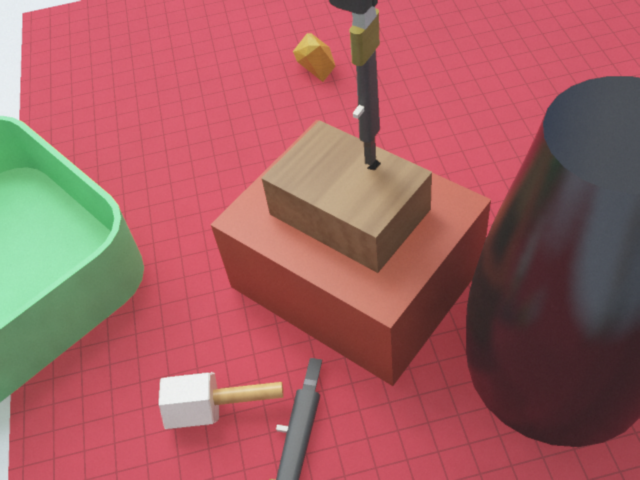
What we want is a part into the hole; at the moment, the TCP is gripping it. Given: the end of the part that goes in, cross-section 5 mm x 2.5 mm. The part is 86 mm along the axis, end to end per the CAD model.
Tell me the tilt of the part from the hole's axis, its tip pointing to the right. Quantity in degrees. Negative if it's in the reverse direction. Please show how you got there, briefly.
Tip at (371, 160)
50 mm back along its center line: (365, 48)
If it were straight, that would be at (363, 44)
The difference has a component of 1.5 px to the right
At about 3.38 px/mm, that's 1.5 / 3.38 = 0.4 mm
Its upper end leans asin(0.4 / 50) = 0° that way
Final answer: 0

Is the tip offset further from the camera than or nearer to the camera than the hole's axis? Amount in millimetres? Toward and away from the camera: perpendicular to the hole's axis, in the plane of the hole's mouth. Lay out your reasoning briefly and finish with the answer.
Tip at (371, 160), hole at (374, 165)
Gap along the axis ≈ 2.5 mm
Pushed straight in, it lands at (371, 165)
Its miss has a component of 0.0 px nearer to the camera
Scale that way ≈ 2.08 px/mm
Offset = 0.0 / 2.08 = 0.0 mm
Final answer: 0.0 mm
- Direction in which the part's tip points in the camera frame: [0.09, 0.58, 0.81]
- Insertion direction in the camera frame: [0.09, 0.61, 0.79]
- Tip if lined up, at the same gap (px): (374, 160)
